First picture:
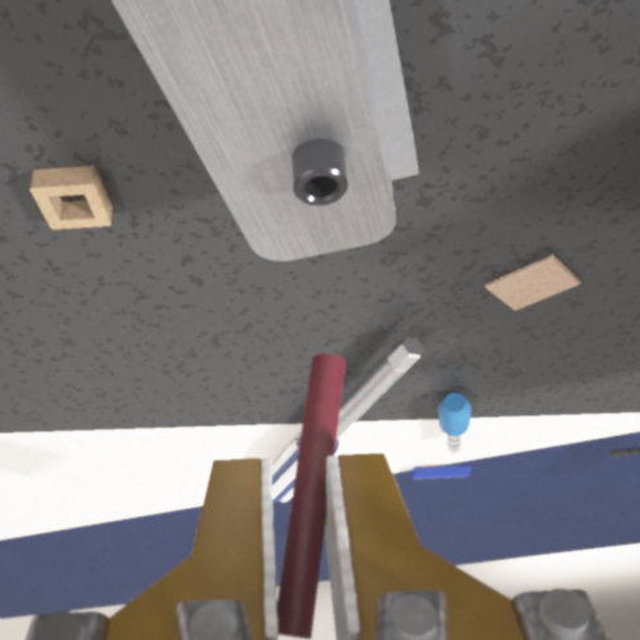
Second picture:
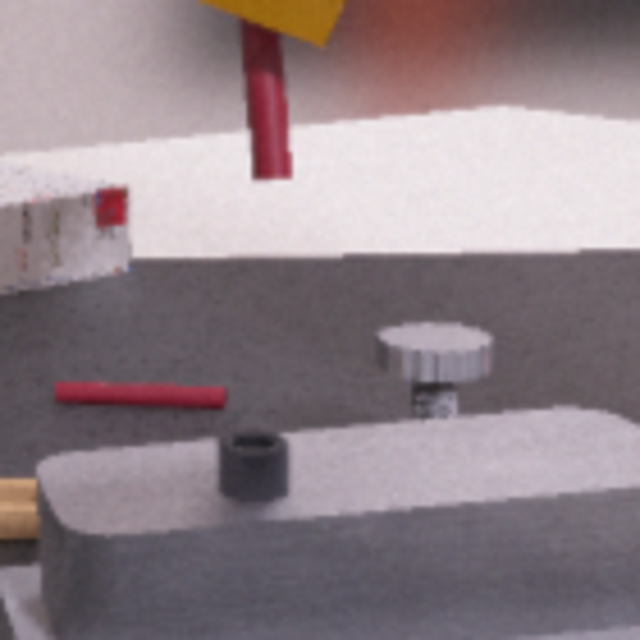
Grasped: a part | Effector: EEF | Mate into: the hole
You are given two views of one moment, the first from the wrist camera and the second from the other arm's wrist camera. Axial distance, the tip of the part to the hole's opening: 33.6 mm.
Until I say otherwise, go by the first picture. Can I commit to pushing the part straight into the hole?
Not yet. Tilt the part's tail end 11° to the right and 3° nearer to the camera, pivoting on its tip. Move the part 0.7 mm to the right and 2.7 mm further from the camera. Then guide it straight in.
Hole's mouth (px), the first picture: [320, 189]
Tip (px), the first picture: [328, 360]
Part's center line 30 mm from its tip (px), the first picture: [300, 571]
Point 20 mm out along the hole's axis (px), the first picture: [328, 290]
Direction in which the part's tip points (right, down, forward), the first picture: [0.14, -0.93, 0.35]
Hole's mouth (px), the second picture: [253, 440]
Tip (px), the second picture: [273, 180]
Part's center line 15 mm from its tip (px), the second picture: [262, 58]
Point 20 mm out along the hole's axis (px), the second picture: [252, 289]
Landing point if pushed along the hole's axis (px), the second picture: [273, 437]
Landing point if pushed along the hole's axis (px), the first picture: [315, 178]
